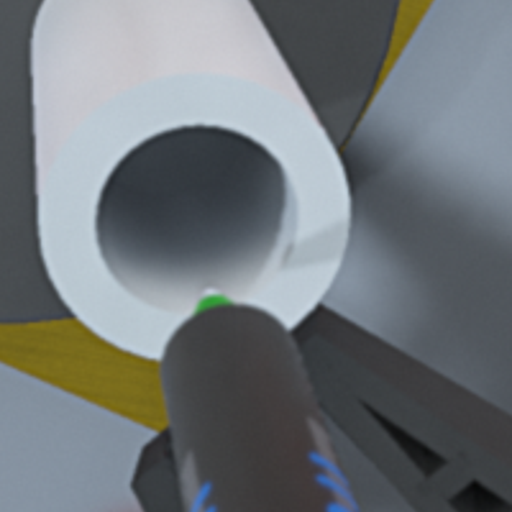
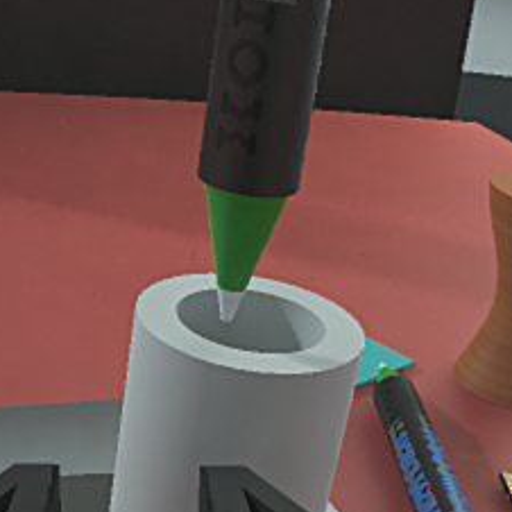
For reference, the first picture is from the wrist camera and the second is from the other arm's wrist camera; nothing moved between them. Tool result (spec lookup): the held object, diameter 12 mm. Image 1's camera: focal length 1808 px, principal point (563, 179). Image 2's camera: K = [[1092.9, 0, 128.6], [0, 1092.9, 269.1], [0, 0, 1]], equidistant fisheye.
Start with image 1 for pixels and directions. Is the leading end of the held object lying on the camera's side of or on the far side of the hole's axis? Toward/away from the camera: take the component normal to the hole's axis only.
far side

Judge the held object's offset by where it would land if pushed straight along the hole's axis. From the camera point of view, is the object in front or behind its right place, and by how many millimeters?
Behind, 6.8 mm
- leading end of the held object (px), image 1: (209, 294)
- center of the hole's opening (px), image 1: (198, 221)
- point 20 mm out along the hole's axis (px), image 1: (220, 295)
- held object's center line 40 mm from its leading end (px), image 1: (261, 481)
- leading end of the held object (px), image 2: (226, 319)
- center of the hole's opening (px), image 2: (251, 319)
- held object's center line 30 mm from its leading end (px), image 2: (263, 77)
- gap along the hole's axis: 2.1 mm
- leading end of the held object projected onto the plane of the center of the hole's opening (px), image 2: (223, 335)
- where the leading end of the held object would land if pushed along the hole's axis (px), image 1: (207, 287)

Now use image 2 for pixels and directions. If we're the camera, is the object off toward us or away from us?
toward us

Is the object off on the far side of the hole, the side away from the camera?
No
